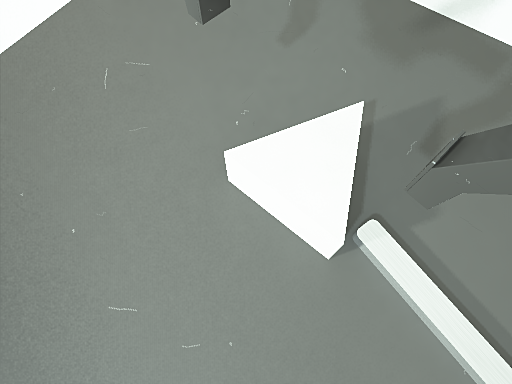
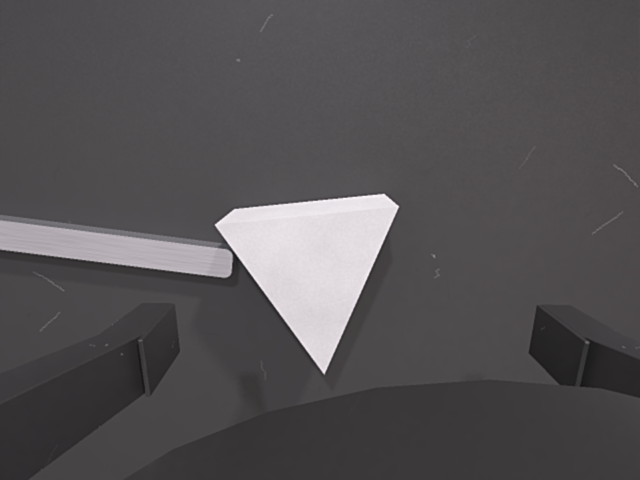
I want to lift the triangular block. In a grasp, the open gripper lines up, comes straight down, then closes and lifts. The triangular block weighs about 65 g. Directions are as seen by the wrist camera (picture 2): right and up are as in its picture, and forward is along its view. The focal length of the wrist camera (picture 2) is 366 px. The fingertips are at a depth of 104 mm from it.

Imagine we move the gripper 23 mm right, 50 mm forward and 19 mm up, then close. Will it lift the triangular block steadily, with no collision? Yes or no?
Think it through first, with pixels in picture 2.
Open fingertips: (277, 253) and (516, 254)
Their height above the table: 16 mm
Way in: a finger hits the triangular block at (271, 247).
Answer: No

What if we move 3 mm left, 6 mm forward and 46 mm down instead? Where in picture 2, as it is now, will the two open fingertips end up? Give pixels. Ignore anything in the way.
(174, 474) and (508, 476)
